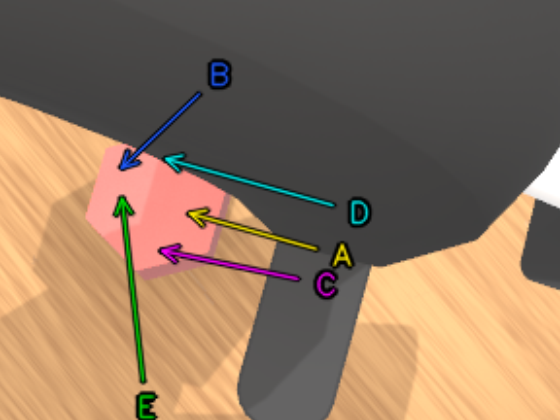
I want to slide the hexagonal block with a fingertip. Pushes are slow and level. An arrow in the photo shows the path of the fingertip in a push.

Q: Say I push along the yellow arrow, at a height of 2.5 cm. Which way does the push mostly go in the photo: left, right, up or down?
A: left

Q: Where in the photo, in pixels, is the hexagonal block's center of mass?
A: [160, 207]

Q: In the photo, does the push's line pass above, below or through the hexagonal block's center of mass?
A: Through it

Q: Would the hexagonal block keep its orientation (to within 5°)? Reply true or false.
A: true
